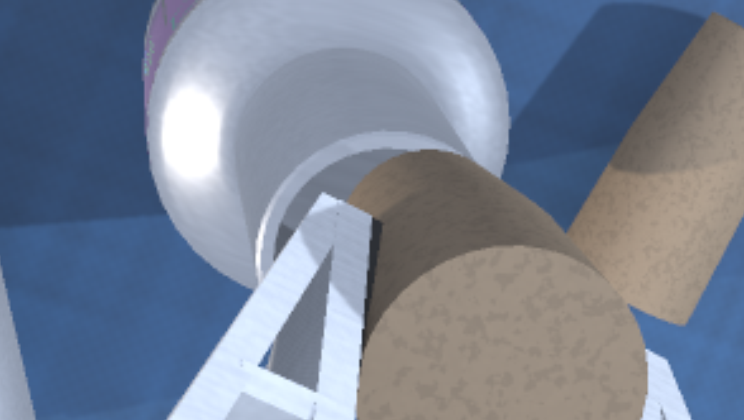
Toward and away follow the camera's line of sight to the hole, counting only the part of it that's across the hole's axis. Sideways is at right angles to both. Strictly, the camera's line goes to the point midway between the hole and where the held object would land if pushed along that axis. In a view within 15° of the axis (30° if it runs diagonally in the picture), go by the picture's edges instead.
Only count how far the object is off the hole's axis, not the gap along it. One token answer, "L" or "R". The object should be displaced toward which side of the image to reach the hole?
L
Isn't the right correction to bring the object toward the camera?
No
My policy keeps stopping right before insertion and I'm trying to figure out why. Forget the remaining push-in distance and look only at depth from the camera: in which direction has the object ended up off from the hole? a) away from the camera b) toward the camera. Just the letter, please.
b
